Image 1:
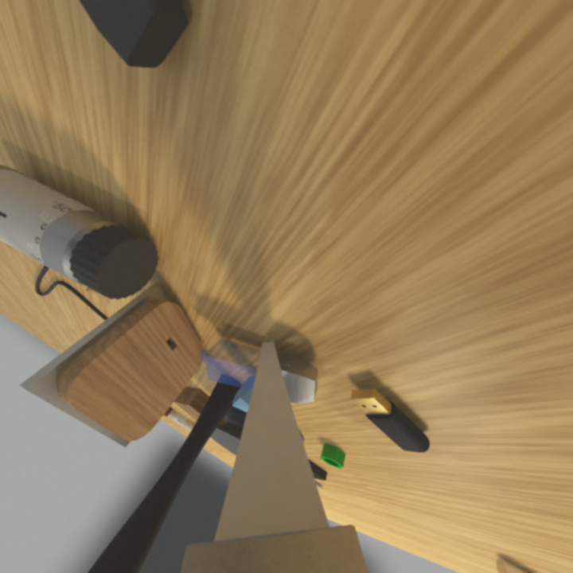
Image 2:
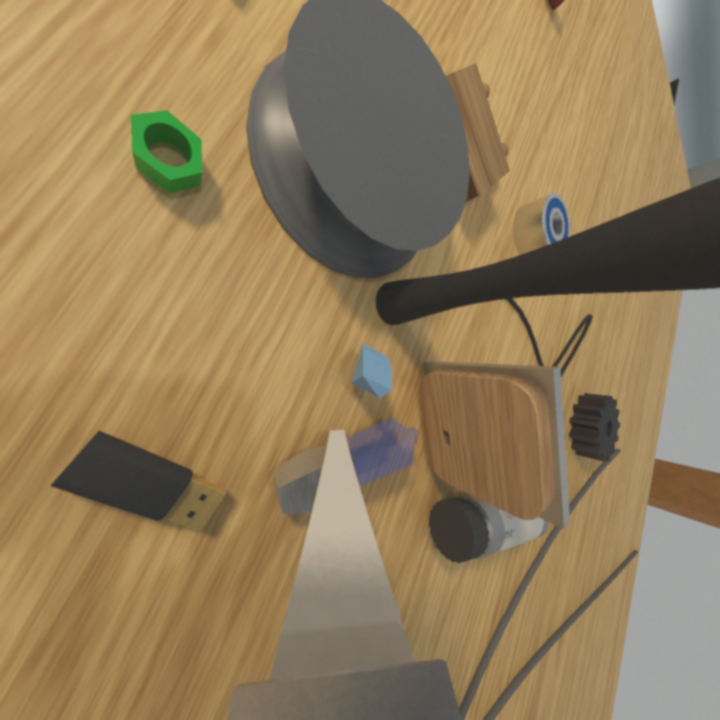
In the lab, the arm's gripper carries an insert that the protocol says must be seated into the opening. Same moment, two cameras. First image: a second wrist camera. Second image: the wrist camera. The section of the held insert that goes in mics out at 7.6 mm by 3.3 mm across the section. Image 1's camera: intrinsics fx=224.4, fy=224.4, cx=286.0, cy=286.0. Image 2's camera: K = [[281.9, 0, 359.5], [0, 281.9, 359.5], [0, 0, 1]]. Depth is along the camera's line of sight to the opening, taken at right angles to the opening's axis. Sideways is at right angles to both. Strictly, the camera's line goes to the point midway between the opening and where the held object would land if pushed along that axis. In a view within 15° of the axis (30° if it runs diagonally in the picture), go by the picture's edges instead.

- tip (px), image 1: (203, 355)
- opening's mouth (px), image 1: (172, 343)
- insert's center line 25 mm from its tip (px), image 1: (245, 366)
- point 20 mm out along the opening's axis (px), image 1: (201, 354)
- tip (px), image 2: (415, 435)
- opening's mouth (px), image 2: (446, 439)
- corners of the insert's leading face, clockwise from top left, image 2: (413, 426), (418, 430), (416, 444), (412, 439)
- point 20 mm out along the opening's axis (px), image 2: (415, 456)
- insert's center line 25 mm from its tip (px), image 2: (366, 455)
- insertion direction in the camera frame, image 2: [0.82, -0.21, 0.53]
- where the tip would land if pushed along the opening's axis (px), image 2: (439, 423)
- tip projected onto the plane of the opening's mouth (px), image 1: (181, 347)

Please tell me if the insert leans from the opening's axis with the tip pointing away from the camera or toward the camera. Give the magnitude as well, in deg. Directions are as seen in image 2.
toward, 3.7 deg

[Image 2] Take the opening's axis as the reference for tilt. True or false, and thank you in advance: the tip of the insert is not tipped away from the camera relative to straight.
True

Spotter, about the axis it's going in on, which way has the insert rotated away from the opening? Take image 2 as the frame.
Clockwise

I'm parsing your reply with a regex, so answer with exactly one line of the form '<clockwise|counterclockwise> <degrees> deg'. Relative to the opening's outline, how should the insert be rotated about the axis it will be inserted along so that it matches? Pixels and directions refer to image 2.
counterclockwise 17.5 deg

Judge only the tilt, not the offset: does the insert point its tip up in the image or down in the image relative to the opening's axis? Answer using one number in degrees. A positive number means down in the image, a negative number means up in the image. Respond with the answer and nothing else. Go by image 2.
2.5

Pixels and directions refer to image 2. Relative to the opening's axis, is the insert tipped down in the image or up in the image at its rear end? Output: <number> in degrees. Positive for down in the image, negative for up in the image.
-2.5

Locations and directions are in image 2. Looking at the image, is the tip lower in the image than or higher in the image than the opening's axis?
higher

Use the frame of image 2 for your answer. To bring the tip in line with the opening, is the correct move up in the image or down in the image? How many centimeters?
down, 0.77 cm

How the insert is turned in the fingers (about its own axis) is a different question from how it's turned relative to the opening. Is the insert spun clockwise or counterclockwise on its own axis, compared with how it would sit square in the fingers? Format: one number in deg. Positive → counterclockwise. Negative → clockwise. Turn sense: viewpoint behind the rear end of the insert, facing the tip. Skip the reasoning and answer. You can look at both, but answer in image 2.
0.0
